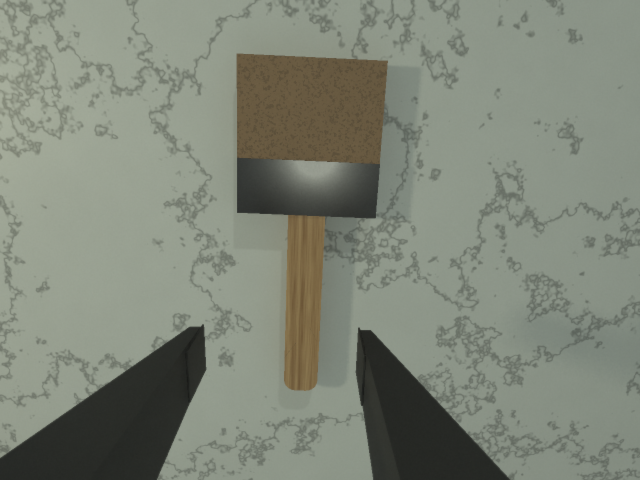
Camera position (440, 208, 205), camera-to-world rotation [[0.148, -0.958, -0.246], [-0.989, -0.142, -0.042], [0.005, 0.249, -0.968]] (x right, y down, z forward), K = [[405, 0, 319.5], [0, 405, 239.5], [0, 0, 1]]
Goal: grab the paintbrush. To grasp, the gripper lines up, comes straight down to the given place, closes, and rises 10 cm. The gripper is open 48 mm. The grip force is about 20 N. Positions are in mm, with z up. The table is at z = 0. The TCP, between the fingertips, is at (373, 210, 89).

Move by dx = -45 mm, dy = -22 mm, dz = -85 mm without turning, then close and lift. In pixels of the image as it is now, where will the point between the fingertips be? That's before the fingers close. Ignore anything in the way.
(324, 348)

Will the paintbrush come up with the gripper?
Yes.
